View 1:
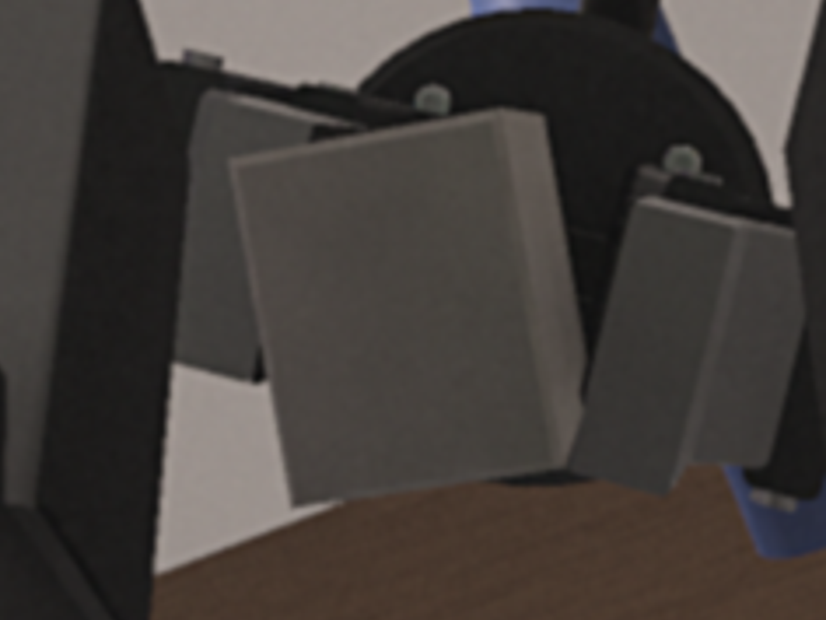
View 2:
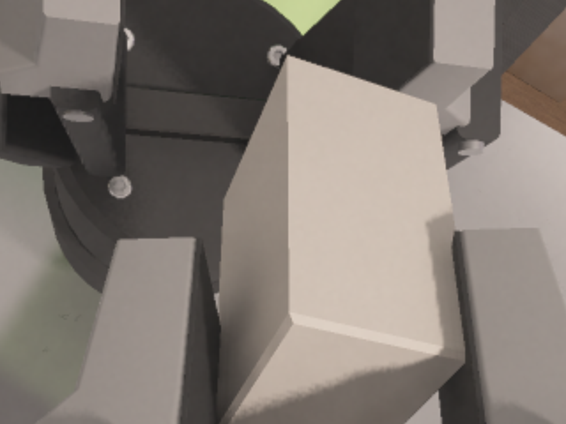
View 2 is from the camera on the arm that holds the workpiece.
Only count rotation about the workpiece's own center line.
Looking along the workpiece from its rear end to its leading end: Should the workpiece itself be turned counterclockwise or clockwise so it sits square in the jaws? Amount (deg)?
24 degrees counterclockwise
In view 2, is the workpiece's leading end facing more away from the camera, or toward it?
Away
